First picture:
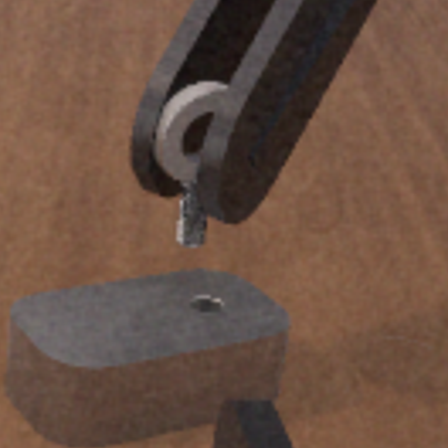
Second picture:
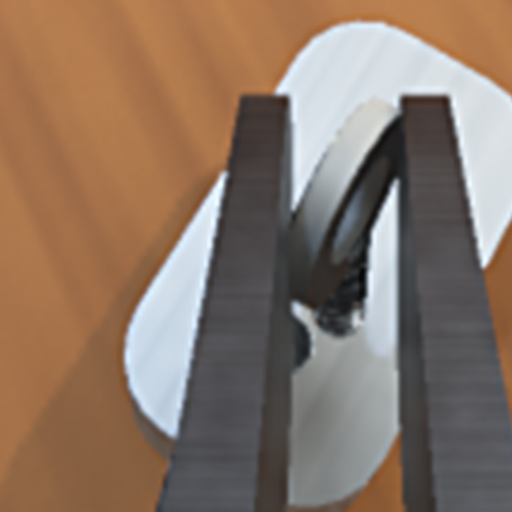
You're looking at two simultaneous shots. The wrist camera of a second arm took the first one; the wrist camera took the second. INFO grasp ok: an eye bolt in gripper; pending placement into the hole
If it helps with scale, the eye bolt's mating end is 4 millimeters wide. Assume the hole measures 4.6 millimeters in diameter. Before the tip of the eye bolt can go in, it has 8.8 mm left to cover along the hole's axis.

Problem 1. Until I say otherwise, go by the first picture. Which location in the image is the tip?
[190, 240]

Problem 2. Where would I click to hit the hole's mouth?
[206, 304]

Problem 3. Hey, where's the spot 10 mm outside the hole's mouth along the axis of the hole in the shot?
[215, 239]

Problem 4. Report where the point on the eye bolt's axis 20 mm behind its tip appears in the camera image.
[203, 114]

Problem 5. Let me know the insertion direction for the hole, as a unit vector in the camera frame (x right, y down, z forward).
[-0.06, 0.93, 0.36]

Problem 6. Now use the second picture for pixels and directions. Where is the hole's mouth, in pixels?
[282, 342]

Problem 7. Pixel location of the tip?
[338, 313]

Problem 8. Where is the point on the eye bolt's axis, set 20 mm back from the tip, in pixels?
[345, 180]

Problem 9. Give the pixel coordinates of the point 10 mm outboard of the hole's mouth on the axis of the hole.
[290, 310]

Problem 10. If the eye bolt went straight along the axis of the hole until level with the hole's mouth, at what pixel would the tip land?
[328, 341]

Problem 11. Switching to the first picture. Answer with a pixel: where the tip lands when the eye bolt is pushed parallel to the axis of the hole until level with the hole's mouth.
[183, 297]

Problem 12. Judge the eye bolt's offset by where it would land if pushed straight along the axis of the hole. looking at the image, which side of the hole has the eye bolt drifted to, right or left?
left

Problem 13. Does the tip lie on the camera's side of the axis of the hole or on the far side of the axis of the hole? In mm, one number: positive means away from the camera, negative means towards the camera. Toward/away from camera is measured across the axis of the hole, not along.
1

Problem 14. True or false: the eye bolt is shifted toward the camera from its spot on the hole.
False

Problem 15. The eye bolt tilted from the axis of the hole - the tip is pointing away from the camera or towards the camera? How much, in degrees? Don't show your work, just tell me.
away, 11 degrees

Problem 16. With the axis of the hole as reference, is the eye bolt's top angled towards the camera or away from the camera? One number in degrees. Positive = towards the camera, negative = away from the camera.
11

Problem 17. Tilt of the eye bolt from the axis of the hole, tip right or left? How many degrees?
right, 1 degree
